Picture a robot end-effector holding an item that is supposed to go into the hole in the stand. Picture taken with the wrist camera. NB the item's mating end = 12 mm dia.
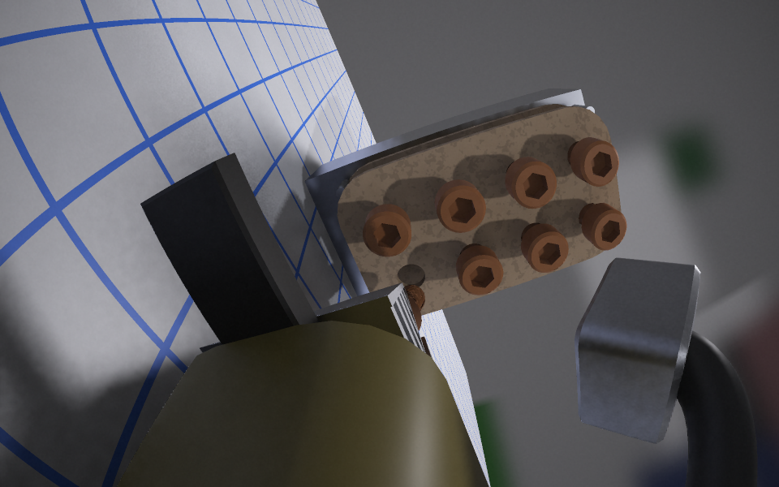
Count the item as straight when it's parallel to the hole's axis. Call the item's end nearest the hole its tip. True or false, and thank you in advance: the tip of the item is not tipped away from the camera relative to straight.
False
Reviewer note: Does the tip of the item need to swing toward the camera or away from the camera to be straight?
The tip needs to swing 18° toward the camera.
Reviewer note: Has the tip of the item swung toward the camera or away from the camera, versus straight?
The tip has swung 18° away from the camera.
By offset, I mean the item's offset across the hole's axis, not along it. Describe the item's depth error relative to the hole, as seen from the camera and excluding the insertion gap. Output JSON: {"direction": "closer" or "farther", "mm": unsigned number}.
{"direction": "farther", "mm": 1}
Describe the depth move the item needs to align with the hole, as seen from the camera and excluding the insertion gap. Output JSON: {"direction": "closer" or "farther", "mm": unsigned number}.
{"direction": "closer", "mm": 1}
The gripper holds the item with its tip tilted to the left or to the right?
The tip is tilted to the right.
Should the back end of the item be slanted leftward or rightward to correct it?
It should be slanted rightward.
